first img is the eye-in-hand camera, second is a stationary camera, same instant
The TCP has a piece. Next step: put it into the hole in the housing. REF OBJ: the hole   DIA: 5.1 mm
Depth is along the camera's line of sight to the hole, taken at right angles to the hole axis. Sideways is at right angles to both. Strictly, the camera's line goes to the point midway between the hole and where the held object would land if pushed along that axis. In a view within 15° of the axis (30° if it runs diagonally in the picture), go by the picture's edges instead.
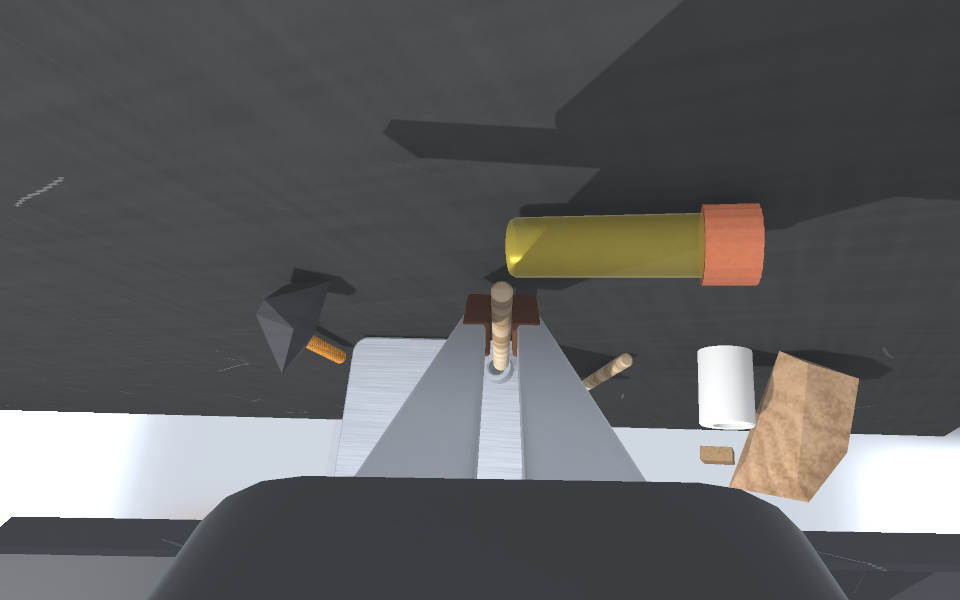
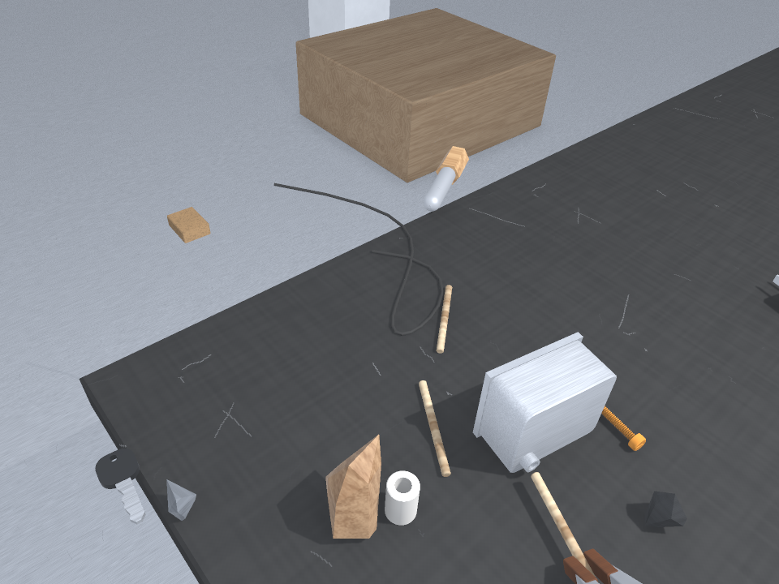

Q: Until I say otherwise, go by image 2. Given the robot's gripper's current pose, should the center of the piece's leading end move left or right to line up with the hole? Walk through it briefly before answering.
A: Tip at (534, 474), hole at (533, 466)
Gap along the axis ≈ 3.9 mm
Pushed straight in, it lands at (529, 468)
Its miss has a component of 3.9 px left
Scale that way ≈ 1.88 px/mm
Offset = 3.9 / 1.88 = 2.1 mm
Answer: right

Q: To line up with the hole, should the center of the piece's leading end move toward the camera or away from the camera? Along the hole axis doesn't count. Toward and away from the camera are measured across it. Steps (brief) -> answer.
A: Image 2: tip at (534, 474), hole at (533, 466)
Image 1: tip at (501, 363), hole at (496, 365)
Let g be the gap along the axis, d the offset away from image 2's camera, and s the offset to the right in image 2
s ≈ -2.1 mm
In image 2 it looks 3.4 mm out along the axis: 0.94 g + 0.33 d = 3.4
In image 1 it looks -0.4 mm out along the axis: 0.3 g + 0.92 d + 0.27 s = -0.4
Solving: g = 4.0 mm, d = -1.1 mm
Answer: away

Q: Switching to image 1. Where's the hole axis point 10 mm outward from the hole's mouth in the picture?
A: (489, 358)

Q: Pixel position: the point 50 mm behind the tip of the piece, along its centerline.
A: (501, 311)

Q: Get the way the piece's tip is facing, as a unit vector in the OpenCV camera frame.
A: [0.01, 0.35, 0.94]

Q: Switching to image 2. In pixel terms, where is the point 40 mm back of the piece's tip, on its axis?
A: (573, 546)

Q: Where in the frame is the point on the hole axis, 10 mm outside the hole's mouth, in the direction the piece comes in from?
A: (545, 481)

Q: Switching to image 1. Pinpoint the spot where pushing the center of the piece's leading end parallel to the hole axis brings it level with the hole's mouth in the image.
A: (503, 365)
